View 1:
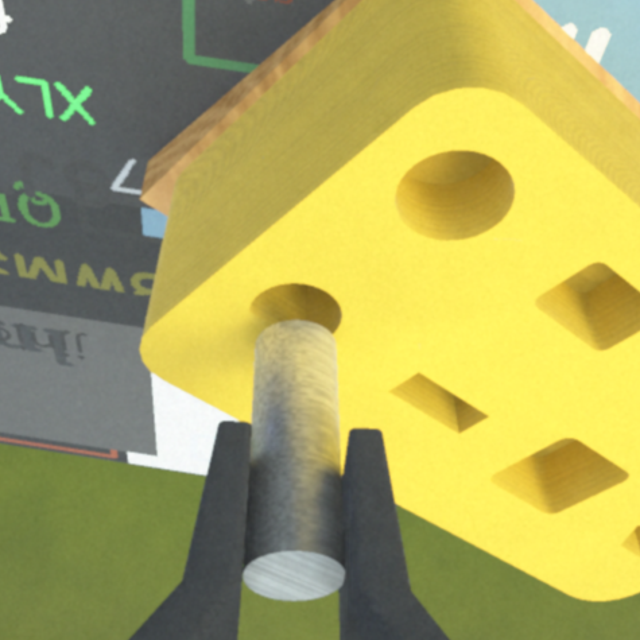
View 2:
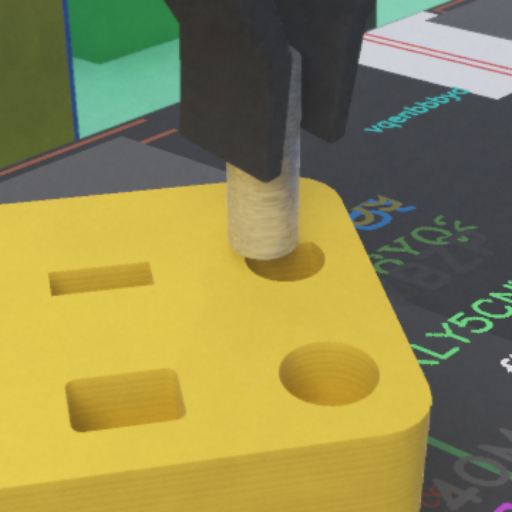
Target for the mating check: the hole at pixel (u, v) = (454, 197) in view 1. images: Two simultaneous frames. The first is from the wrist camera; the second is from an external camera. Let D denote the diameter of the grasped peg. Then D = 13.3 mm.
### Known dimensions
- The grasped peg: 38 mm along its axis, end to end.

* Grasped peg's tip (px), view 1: (295, 347)
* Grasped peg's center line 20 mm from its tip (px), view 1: (295, 455)
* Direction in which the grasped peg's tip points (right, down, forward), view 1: [-0.01, -0.63, 0.78]
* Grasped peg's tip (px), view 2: (263, 238)
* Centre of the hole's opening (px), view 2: (329, 373)
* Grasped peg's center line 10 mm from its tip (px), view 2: (263, 194)
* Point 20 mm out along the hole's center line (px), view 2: (334, 276)
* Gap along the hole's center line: 2.4 mm
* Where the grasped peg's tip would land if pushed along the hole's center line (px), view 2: (263, 249)
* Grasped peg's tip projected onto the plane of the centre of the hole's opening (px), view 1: (296, 335)

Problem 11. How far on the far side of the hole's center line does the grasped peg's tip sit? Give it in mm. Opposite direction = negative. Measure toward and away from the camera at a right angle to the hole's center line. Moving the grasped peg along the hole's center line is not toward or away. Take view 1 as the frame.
28.5

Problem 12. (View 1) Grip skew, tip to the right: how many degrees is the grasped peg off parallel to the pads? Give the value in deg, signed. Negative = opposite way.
-1.3

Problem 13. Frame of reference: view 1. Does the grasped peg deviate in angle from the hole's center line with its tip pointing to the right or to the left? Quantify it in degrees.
1.3° left

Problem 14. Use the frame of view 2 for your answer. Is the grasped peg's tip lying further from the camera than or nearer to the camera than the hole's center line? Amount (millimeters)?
36.2 mm further

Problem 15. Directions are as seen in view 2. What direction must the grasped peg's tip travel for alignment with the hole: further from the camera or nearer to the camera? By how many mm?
36.2 mm nearer

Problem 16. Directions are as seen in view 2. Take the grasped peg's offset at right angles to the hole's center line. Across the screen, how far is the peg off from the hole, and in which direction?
12.4 mm to the left

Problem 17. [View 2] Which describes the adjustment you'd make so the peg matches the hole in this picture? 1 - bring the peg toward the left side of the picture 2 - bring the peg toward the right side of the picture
2
